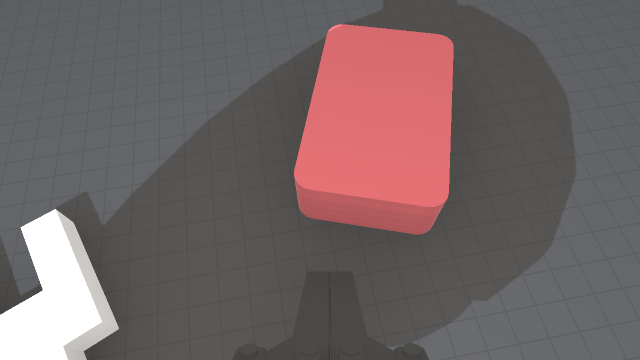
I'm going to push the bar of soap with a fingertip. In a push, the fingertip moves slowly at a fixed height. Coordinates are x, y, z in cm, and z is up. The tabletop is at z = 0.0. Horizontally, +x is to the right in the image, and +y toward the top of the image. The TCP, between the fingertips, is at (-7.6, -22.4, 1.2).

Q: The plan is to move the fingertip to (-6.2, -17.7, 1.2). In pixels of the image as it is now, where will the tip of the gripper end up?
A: (361, 181)

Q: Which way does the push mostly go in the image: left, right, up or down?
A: up

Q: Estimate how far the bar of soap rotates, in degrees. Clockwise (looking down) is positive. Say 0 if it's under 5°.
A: 0

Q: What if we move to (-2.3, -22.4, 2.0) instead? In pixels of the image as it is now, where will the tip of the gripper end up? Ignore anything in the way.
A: (479, 288)

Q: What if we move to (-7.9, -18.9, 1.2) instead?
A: (321, 209)

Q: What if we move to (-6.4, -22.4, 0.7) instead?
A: (360, 298)
